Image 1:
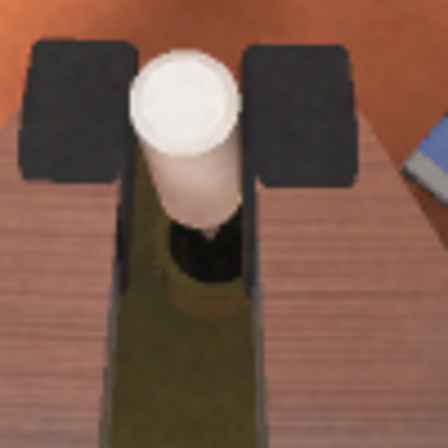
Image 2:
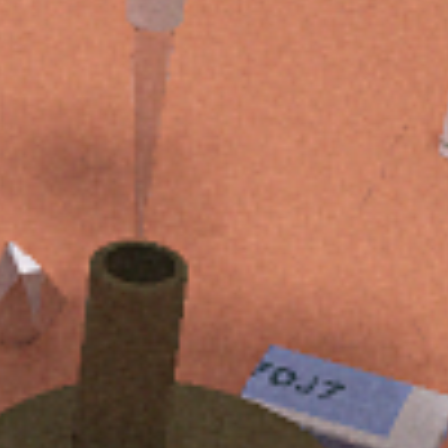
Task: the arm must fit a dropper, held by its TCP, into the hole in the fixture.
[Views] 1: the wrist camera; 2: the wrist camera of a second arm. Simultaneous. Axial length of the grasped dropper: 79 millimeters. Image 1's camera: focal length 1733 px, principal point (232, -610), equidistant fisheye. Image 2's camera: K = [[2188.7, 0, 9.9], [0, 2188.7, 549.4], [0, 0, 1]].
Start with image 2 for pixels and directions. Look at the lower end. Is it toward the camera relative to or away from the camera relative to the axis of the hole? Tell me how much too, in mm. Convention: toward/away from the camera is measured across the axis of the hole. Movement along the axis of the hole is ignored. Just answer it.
Toward, 0.3 mm
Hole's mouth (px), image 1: (215, 238)
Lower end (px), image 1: (210, 234)
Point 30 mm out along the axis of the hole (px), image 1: (218, 208)
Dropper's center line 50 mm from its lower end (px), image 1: (196, 164)
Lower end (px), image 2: (138, 235)
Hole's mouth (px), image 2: (139, 264)
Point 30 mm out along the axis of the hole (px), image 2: (159, 91)
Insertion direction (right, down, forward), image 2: [-0.06, 0.77, 0.63]
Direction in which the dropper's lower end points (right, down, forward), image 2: [-0.02, 0.78, 0.63]
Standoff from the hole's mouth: 5.4 mm
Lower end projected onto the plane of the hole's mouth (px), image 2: (135, 264)
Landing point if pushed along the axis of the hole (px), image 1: (209, 238)
